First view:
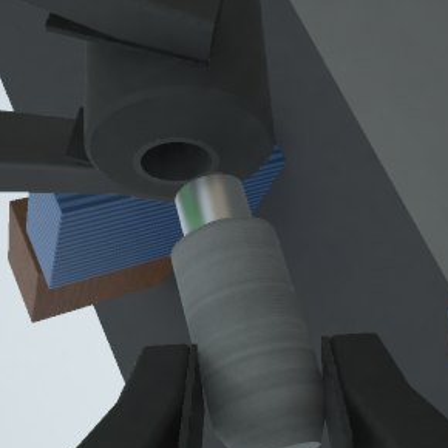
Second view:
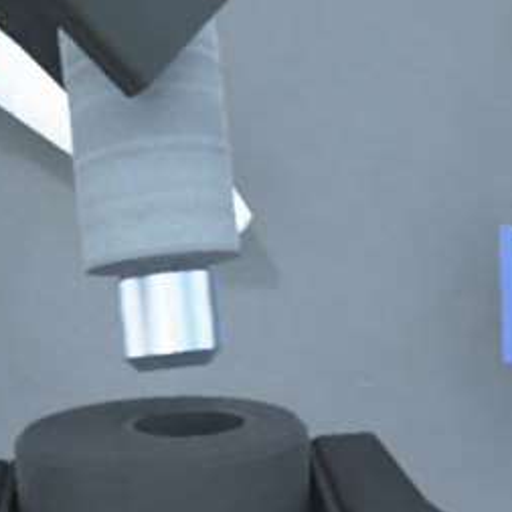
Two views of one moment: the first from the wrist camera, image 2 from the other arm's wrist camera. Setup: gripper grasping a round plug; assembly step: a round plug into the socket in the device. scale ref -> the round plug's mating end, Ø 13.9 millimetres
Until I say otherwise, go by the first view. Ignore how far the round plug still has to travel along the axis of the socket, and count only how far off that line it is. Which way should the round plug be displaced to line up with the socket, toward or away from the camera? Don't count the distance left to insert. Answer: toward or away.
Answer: away
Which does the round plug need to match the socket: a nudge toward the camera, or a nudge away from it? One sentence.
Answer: It needs a nudge away from the camera.
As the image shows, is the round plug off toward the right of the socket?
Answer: Yes
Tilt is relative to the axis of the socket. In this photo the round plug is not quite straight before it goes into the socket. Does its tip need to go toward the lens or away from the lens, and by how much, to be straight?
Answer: Toward the lens, 2°
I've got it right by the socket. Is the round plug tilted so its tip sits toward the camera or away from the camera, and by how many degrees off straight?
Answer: Tip away from the camera, 2°
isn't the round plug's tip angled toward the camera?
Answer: no
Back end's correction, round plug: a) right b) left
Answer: b
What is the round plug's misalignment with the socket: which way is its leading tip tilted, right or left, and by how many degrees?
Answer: Left, 10 degrees
